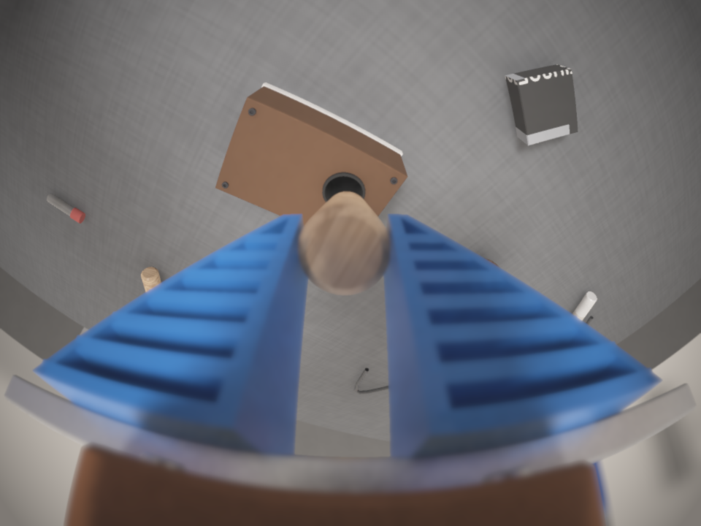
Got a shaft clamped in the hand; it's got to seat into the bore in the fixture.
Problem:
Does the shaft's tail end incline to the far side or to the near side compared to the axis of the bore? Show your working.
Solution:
Tip at (346, 212)
50 mm back along its center line: (345, 231)
If it were straight, that would be at (342, 302)
The difference has a component of 57.8 px to the near side
At about 2.52 px/mm, that's 57.8 / 2.52 = 22.9 mm
Its tail end leans asin(22.9 / 50) = 27° that way, so its tip points to the far side
Answer: near side
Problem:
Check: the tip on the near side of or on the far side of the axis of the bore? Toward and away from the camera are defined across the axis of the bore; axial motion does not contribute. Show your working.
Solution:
Tip at (346, 212), bore at (343, 193)
Gap along the axis ≈ 32.9 mm
Pushed straight in, it lands at (348, 178)
Its miss has a component of 15.0 px to the near side
Scale that way ≈ 1.66 px/mm
Offset = 15.0 / 1.66 = 9.0 mm
Answer: near side
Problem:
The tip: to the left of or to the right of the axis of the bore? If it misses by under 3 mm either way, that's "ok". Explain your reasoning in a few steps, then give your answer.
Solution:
Tip at (346, 212), bore at (343, 193)
Gap along the axis ≈ 32.9 mm
Pushed straight in, it lands at (348, 178)
Its miss has a component of 3.6 px right
Scale that way ≈ 1.91 px/mm
Offset = 3.6 / 1.91 = 1.9 mm
Answer: ok
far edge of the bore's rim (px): (342, 209)
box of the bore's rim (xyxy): [324, 176, 362, 209]
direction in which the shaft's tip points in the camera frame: [-0.01, -0.26, 0.97]
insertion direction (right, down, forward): [0.01, -0.67, 0.74]
